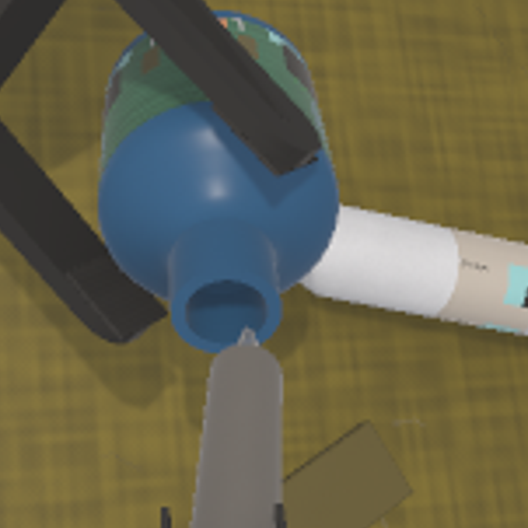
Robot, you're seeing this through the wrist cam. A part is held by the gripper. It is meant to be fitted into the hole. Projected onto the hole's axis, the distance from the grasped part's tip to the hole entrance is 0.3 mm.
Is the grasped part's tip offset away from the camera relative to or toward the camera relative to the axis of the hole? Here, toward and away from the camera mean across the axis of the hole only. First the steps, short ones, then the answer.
Tip at (248, 331), hole at (226, 312)
Gap along the axis ≈ 0.3 mm
Pushed straight in, it lands at (248, 330)
Its miss has a component of 19.2 px away from the camera
Scale that way ≈ 3.9 px/mm
Offset = 19.2 / 3.9 = 4.9 mm
Answer: away
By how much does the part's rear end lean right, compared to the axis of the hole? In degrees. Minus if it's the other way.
-5
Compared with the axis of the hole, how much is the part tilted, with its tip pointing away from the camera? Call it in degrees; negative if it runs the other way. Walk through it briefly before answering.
If it were straight, the part would be seen about 42° from end-on
It's seen about 29° from end-on
Its rear end leans 42 - 29 = 13° toward the camera, so its tip points away from the camera
Answer: 13
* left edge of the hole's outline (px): (184, 316)
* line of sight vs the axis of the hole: 41 degrees
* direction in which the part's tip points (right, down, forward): [0.14, -0.36, 0.92]
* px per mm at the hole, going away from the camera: 3.9
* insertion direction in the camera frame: [0.03, -0.55, 0.83]
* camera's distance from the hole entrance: 22.0 cm
